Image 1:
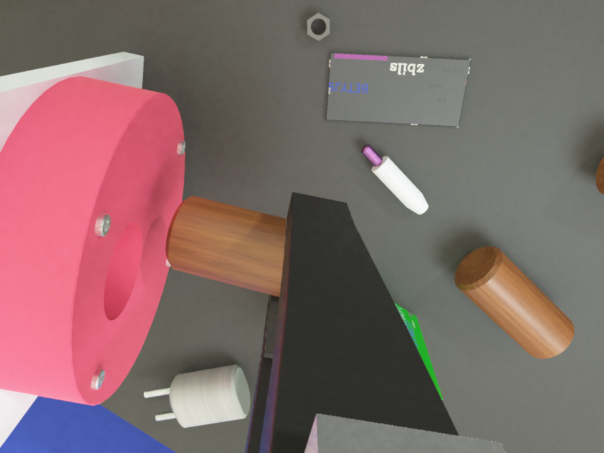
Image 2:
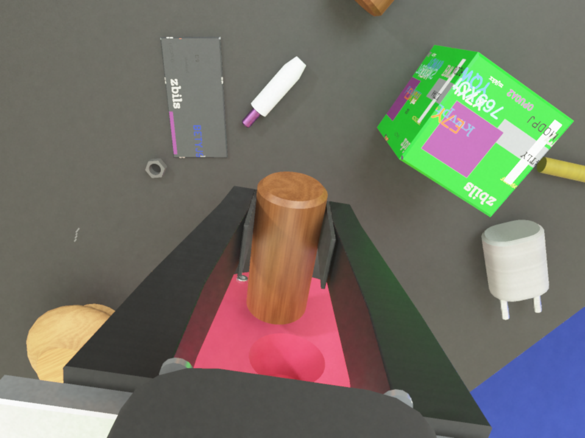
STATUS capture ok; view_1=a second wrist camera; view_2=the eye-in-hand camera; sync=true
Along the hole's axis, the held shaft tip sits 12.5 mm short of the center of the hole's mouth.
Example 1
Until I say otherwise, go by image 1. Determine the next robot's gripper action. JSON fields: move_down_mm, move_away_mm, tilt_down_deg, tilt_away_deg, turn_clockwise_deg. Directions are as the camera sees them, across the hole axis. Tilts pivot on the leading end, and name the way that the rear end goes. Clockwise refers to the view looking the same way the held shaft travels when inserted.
{"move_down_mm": 17.0, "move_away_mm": -13.2, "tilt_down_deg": -3, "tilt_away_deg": 8, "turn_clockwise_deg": 0}

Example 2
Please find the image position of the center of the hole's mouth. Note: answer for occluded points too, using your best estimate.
(124, 270)

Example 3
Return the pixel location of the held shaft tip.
(180, 231)

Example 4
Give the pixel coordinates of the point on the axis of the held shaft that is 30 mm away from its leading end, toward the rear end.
(257, 251)

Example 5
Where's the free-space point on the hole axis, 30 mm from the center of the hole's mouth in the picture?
(213, 287)

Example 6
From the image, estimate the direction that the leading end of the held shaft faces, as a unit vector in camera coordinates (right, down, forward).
[-0.97, -0.24, 0.10]

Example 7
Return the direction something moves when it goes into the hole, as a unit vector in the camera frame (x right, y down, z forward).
[-0.98, -0.20, -0.05]

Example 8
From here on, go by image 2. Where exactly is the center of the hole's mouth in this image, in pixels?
(287, 358)

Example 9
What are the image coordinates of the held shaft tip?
(276, 305)

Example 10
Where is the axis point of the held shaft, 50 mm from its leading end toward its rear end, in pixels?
(288, 215)

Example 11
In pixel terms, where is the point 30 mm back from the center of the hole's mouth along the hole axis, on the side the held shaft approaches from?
(298, 301)

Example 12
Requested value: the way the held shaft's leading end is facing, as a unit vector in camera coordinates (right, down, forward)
[-0.13, 0.84, 0.53]

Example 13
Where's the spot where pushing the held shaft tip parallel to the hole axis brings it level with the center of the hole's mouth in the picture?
(272, 327)

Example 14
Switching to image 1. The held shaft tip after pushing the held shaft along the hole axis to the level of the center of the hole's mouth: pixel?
(146, 224)

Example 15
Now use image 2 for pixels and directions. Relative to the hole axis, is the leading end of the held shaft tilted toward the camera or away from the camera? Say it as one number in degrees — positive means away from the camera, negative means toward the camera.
9

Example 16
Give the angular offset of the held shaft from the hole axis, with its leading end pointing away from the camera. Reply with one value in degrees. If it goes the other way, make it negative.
9
